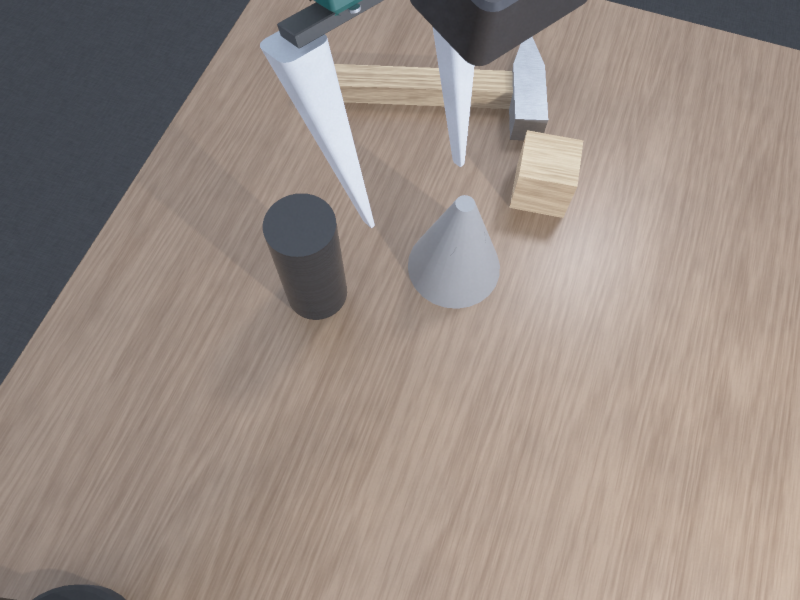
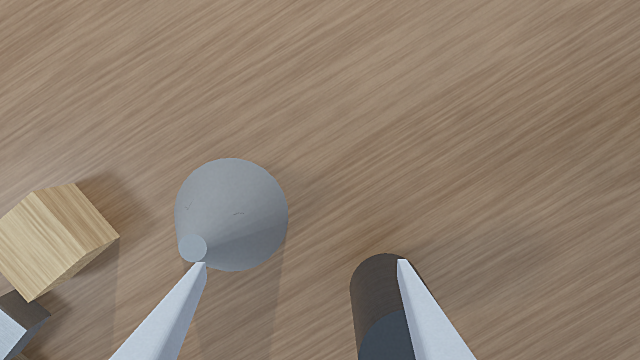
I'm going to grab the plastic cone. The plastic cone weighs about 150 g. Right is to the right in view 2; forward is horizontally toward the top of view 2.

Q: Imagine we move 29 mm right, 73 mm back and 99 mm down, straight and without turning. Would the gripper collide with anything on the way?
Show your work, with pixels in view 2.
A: Path of the gripper's tip: (301, 268) to (367, 354)
Height above the table: 171 mm to 72 mm
After 83 mm, a finger hits the cylinder at (422, 338).
Answer: Yes.

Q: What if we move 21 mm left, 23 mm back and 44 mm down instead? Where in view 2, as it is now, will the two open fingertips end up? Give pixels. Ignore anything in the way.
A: (181, 295) and (329, 293)

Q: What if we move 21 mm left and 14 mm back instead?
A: (142, 312) and (331, 310)

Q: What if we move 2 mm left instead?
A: (199, 270) and (390, 267)

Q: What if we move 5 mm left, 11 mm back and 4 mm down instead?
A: (195, 299) and (381, 297)

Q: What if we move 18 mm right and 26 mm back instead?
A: (262, 348) and (451, 345)

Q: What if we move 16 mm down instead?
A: (217, 258) and (391, 255)

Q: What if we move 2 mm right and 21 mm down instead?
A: (224, 253) and (393, 250)
